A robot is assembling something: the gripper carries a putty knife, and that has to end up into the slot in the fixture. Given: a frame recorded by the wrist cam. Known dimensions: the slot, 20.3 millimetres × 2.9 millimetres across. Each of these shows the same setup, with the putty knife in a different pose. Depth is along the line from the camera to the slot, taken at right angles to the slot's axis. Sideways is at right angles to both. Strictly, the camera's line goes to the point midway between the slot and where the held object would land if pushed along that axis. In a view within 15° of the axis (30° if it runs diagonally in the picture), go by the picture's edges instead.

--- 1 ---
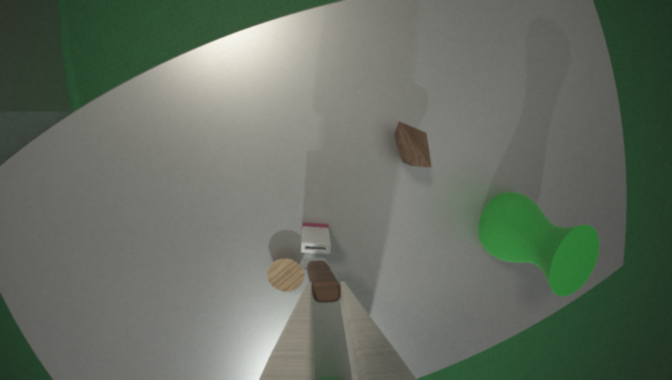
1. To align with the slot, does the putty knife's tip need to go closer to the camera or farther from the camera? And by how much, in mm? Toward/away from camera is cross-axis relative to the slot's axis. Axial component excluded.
2.3 mm farther
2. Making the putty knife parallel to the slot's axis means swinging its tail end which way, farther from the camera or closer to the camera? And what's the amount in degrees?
17 deg farther
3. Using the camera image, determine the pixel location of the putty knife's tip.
[313, 258]
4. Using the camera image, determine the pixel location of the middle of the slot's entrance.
[315, 248]

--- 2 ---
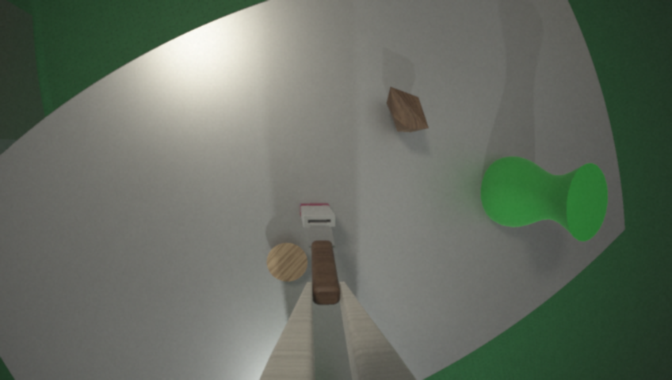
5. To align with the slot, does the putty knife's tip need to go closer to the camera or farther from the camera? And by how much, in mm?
2.1 mm closer
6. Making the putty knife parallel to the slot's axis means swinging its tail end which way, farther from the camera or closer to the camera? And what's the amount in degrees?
4 deg closer
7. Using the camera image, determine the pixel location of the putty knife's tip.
[319, 225]
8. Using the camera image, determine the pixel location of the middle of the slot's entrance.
[319, 221]

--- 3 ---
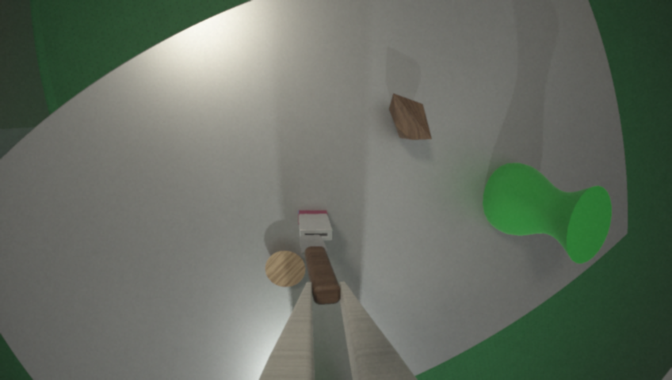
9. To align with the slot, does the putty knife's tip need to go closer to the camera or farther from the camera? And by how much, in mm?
1.9 mm farther
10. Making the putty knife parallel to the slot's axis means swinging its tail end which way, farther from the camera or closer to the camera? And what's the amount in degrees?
5 deg farther
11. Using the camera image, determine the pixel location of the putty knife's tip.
[310, 235]
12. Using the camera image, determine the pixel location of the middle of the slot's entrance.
[316, 235]
